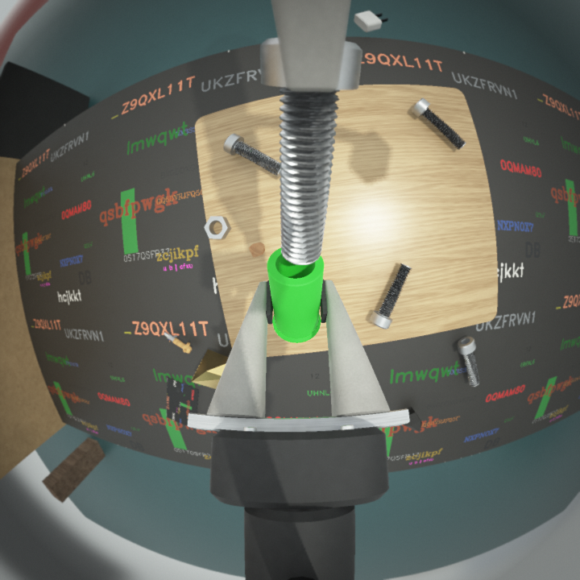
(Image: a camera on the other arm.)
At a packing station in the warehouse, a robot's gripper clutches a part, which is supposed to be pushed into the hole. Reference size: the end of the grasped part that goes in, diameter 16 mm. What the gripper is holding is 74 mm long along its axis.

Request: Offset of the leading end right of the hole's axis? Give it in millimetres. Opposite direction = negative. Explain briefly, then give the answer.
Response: Leading end at (301, 251), hole at (295, 263)
Gap along the axis ≈ 6.9 mm
Pushed straight in, it lands at (301, 263)
Its miss has a component of 5.8 px right
Scale that way ≈ 2.44 px/mm
Offset = 5.8 / 2.44 = 2.4 mm
Final answer: 2.4
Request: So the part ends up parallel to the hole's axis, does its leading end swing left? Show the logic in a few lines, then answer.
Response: Leading end at (301, 251)
50 mm back along its center line: (308, 123)
If it were straight, that would be at (300, 123)
The difference has a component of 7.9 px right
At about 3.67 px/mm, that's 7.9 / 3.67 = 2.2 mm
Its back end leans asin(2.2 / 50) = 3° that way, so its leading end points left
Final answer: no
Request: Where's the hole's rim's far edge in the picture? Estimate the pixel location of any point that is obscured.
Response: (295, 249)
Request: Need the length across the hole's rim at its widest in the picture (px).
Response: 40
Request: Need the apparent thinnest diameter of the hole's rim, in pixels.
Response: 29
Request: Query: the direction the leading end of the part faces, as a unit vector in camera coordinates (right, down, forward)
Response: [-0.01, 0.61, 0.79]
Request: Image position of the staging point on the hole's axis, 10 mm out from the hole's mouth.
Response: (295, 245)
